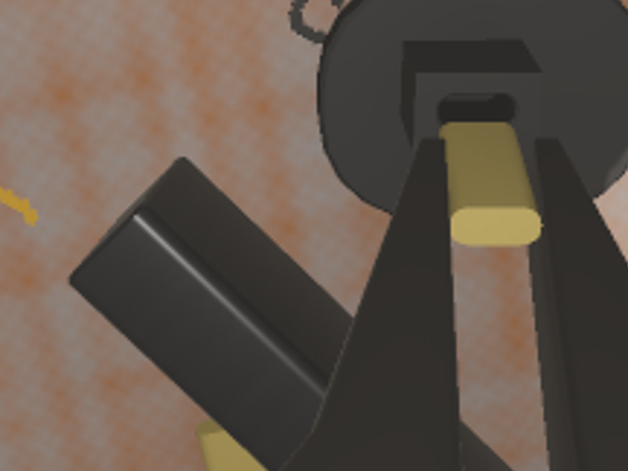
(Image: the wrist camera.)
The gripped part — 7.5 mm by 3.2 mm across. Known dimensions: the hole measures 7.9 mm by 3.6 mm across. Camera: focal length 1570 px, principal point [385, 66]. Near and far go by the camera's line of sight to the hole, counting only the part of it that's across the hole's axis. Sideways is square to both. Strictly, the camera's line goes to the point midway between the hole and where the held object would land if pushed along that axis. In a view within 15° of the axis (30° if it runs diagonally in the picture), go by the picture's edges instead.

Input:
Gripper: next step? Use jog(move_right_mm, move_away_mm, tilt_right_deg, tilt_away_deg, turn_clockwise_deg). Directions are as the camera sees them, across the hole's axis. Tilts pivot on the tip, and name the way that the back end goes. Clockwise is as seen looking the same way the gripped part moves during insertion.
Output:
jog(1.1, 0.5, 4, 7, 1)
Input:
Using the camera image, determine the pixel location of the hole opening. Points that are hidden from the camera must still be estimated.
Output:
[477, 112]
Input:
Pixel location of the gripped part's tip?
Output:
[477, 137]
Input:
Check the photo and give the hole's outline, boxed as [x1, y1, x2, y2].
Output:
[439, 95, 515, 129]
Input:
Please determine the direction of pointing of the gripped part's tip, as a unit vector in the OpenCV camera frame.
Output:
[0.00, -0.23, 0.97]
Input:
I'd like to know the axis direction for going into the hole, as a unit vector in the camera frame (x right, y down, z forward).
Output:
[-0.11, -0.32, 0.94]
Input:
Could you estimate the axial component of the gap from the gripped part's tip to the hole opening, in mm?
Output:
6.8
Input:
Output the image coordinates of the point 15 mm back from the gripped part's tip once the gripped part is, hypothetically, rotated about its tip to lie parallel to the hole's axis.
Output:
[505, 199]
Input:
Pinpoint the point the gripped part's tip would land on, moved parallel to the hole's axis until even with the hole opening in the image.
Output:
[465, 113]
